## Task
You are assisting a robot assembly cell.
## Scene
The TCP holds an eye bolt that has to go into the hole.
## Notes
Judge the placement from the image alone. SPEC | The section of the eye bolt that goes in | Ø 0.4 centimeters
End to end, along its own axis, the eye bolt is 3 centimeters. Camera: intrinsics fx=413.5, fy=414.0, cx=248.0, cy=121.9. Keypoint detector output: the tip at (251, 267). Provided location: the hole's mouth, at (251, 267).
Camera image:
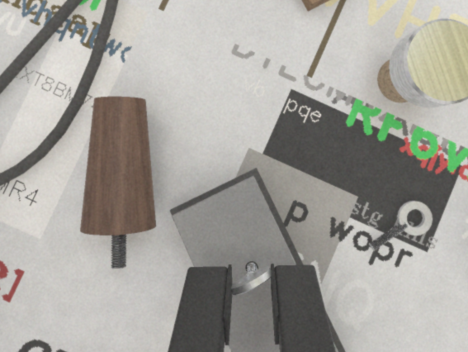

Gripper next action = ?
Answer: It's lined up and straight, so guide it straight in.
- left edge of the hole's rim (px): (245, 267)
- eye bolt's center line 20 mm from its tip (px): (251, 278)
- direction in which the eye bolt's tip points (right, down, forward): [0.02, 0.17, 0.99]
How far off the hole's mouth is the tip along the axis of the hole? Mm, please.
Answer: Can't tell exactly from nearly end-on: roughly 0 to 7 mm. A side view would help.
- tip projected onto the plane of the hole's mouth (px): (251, 267)
